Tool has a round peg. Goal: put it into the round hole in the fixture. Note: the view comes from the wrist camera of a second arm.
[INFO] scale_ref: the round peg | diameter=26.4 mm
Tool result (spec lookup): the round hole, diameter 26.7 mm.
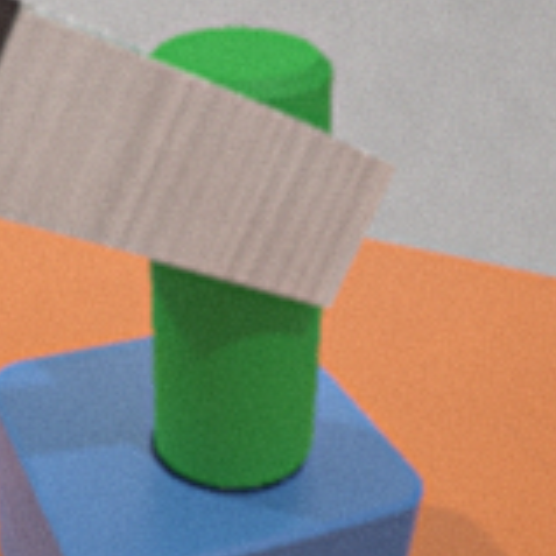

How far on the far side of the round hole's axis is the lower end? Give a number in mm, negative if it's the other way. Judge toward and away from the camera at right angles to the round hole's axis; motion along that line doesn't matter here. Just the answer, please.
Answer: -0.9
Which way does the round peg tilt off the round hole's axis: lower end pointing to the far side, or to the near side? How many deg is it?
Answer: 2° to the far side
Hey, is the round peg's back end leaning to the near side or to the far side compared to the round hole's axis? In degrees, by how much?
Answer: 2° to the near side
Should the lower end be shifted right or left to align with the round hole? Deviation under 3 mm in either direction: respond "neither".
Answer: neither
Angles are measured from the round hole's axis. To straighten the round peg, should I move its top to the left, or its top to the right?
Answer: Top to the right
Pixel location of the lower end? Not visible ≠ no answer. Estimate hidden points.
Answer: (234, 443)
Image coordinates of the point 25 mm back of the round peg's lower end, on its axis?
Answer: (236, 315)
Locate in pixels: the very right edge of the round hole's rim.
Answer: (308, 449)
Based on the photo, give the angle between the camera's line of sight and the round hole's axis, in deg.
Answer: 53
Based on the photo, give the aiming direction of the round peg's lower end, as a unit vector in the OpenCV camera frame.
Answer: [0.09, 0.83, 0.55]
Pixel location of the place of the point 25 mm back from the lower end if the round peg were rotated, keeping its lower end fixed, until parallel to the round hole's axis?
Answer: (244, 313)
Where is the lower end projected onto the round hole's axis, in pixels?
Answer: (229, 439)
